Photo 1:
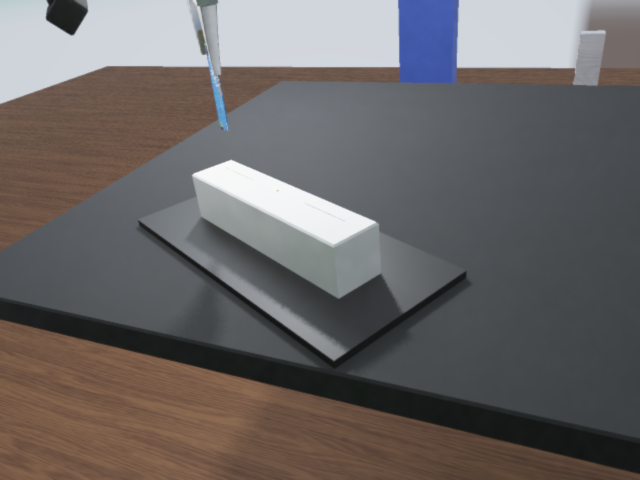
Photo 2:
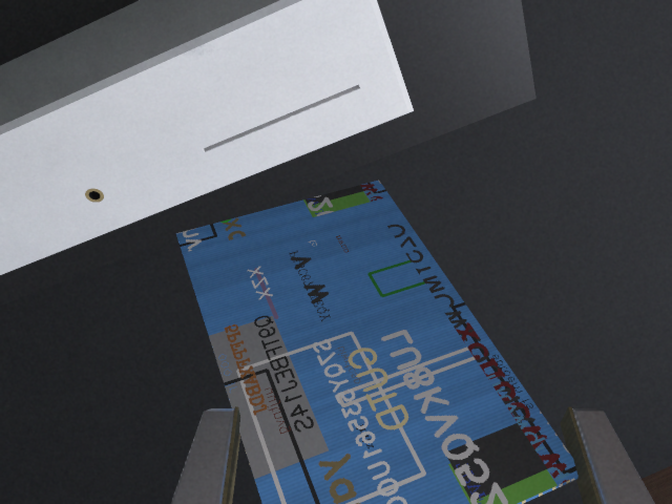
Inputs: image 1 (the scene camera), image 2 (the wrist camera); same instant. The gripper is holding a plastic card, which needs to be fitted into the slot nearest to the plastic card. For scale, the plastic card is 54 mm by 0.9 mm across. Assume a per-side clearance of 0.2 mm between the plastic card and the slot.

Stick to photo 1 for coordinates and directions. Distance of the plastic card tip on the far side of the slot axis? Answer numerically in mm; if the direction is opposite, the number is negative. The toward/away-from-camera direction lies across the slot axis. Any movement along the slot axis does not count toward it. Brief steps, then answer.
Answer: Photo 1: tip at [224, 129], slot at [238, 173]
Photo 2: tip at [282, 206], slot at [279, 119]
Let g be the gap along the axis, d the offset away from photo 1's camera, and s the offset to the right in photo 1
s ≈ -6.0 mm
In photo 1 it looks 44.9 mm out along the axis: 0.93 g + 0.37 d = 44.9
In photo 2 it looks -1.8 mm across the axis (right is positive): 0.99 d - 0.17 s = -1.8
Solving: g = 49.4 mm, d = -2.8 mm
So: -2.8

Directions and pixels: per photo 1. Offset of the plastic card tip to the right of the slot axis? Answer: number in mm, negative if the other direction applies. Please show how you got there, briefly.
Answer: Tip at [224, 129], slot at [238, 173]
Gap along the axis ≈ 49.6 mm
Pushed straight in, it lands at [233, 175]
Its miss has a component of 5.7 px to the left
Scale that way ≈ 0.96 px/mm
Offset = 5.7 / 0.96 = 5.9 mm
So: -5.9

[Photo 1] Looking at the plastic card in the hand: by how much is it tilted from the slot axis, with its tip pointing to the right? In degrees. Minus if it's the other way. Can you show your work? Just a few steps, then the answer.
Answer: Tip at [224, 129]
50 mm back along its center line: [215, 78]
If it were straight, that would be at [215, 79]
The difference has a component of 0.4 px to the left
At about 1.04 px/mm, that's 0.4 / 1.04 = 0.4 mm
Its tail end leans asin(0.4 / 50) = 0° that way
So: 0

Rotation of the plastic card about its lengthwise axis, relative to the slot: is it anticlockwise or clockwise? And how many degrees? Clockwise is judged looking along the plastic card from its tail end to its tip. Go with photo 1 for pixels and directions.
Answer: Clockwise, 21°

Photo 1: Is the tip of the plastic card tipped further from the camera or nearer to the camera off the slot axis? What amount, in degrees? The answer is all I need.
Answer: Nearer, 15°

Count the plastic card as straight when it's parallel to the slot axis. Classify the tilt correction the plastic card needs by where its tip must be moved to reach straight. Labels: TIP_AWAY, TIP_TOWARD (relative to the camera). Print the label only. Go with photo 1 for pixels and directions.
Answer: TIP_AWAY
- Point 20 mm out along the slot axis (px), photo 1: [235, 155]
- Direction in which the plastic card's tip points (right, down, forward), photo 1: [0.14, 0.95, 0.26]
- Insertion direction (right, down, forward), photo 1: [0.09, 0.86, 0.50]
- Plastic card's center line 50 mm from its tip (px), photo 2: [361, 362]
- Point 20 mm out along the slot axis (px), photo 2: [283, 156]
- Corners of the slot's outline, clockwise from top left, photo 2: [205, 147], [355, 86], [356, 89], [207, 150]
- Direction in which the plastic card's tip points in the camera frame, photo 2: [-0.38, -0.68, 0.62]
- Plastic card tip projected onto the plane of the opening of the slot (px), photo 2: [271, 102]
